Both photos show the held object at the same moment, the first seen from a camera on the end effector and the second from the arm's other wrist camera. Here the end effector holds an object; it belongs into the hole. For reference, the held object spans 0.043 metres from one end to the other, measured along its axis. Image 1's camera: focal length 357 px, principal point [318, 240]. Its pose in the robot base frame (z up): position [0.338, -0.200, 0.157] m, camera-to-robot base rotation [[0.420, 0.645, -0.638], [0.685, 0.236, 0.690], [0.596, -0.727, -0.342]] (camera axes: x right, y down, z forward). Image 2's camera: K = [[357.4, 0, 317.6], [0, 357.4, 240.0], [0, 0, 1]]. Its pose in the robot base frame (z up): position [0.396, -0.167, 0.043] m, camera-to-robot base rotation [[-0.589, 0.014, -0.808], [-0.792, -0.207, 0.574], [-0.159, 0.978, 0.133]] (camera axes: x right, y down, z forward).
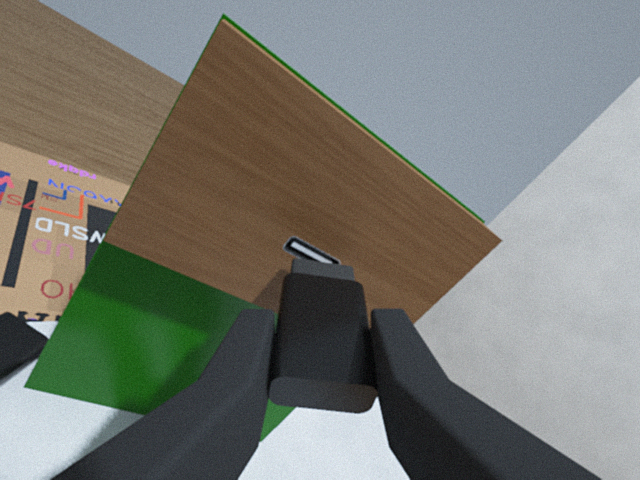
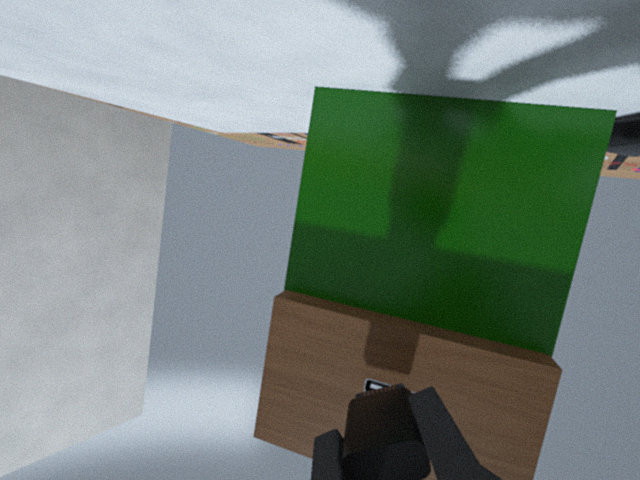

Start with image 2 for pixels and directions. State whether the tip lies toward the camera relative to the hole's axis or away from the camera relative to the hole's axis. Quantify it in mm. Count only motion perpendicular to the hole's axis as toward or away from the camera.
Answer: Toward, 0.2 mm
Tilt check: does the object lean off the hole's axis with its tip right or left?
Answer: Left
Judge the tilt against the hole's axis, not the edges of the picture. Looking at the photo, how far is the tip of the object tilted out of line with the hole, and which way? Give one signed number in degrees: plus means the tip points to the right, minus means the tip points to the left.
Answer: -7°
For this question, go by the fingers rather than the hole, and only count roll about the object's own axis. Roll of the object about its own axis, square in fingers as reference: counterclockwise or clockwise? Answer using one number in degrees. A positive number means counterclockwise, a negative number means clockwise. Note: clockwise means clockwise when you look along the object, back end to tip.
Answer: -11
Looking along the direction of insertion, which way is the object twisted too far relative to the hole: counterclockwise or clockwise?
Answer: counterclockwise
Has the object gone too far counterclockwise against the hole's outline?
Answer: Yes
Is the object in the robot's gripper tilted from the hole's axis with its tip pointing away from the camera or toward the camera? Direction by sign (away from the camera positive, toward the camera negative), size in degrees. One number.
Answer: 7
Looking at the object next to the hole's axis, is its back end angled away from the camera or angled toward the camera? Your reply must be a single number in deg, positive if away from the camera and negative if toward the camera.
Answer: -7
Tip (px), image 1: [322, 268]
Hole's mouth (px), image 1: [312, 255]
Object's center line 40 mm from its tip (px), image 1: [322, 381]
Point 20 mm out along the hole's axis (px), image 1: [323, 297]
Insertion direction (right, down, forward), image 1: [-0.16, -0.53, 0.83]
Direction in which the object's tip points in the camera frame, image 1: [0.00, -0.54, 0.84]
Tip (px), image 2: [380, 394]
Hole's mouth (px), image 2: [389, 392]
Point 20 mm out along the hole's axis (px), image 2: [384, 421]
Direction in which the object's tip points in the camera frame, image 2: [0.14, 0.00, 0.99]
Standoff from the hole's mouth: 4.1 mm
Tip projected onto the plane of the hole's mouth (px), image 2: [382, 389]
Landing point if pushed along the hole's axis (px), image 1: [319, 260]
